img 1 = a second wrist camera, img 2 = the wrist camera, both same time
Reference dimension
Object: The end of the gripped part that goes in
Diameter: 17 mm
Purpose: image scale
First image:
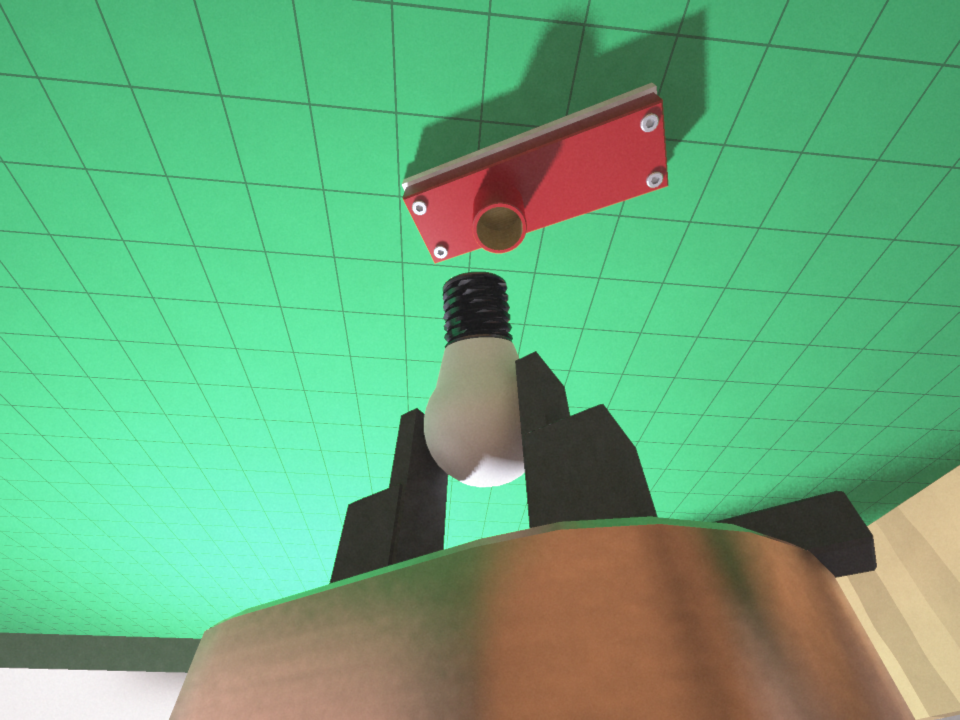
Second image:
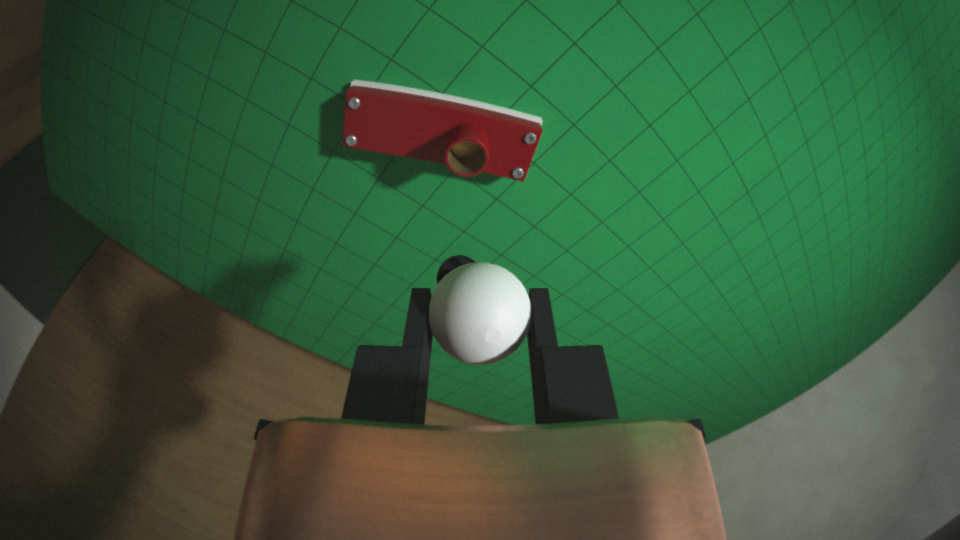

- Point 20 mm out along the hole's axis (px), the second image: [465, 178]

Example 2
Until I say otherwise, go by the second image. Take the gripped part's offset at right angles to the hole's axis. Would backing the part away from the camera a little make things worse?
Yes

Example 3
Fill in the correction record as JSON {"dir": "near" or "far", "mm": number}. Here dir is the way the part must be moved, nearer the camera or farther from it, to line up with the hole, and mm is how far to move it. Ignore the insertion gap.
{"dir": "near", "mm": 17}
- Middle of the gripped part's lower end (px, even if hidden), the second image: [458, 276]
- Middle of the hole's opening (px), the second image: [466, 158]
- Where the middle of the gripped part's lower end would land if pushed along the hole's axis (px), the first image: [477, 190]
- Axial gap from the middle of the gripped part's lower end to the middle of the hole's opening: 62 mm
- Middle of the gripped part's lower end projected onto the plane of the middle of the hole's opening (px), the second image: [464, 188]
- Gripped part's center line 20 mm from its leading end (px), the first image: [480, 361]
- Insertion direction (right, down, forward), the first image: [0.01, -0.68, 0.73]

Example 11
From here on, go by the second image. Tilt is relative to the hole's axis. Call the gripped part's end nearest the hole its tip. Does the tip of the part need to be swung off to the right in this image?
Yes.

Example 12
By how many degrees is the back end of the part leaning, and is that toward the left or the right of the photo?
10°, toward the right.
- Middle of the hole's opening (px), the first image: [499, 229]
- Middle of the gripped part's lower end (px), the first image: [474, 286]

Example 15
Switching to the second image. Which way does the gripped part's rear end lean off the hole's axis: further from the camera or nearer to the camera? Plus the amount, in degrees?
Nearer, 29°

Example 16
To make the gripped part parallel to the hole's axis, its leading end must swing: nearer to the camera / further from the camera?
Nearer
